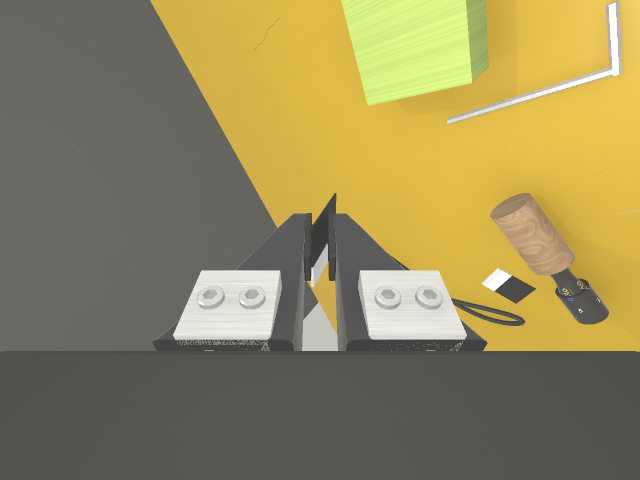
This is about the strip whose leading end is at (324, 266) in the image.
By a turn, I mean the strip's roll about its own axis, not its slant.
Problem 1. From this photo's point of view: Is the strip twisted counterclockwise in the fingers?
No

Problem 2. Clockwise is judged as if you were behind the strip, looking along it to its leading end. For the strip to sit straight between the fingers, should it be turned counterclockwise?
Yes

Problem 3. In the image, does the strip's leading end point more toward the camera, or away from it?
Away

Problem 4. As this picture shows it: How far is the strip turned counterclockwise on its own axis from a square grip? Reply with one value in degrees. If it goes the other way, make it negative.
-22
